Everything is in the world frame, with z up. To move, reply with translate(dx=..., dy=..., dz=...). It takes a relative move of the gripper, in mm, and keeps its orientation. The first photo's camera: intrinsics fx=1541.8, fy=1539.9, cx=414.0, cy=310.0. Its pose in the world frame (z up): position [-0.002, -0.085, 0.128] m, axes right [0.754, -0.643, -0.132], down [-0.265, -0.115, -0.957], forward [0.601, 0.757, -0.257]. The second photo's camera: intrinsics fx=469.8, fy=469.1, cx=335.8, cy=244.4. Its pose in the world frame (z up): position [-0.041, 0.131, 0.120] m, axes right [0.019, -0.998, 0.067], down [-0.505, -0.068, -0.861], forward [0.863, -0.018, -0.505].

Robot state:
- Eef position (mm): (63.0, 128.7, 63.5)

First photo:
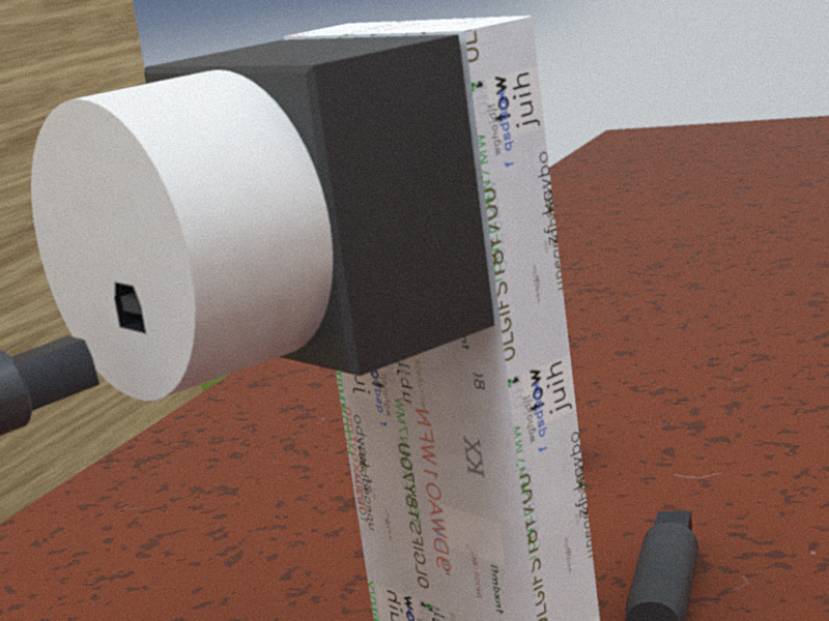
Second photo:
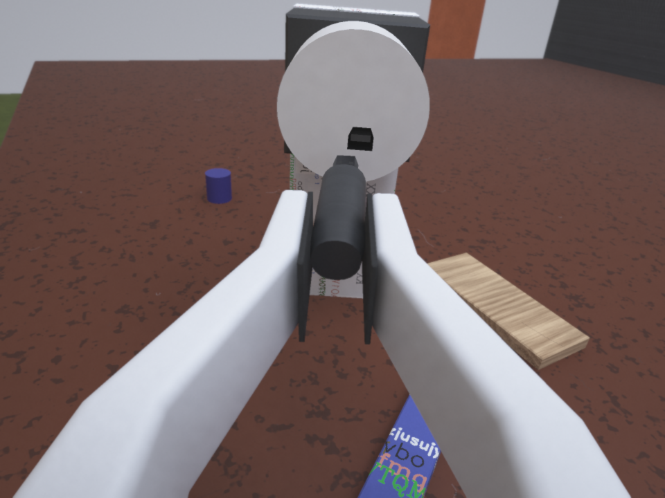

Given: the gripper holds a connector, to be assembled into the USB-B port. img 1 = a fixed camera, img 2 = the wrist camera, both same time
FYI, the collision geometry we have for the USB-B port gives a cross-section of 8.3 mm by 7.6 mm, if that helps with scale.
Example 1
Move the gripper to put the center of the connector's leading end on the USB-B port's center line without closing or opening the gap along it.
translate(dx=0.0, dy=-4.3, dz=6.9)
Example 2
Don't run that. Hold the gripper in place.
translate(dx=0.0, dy=0.0, dz=0.0)
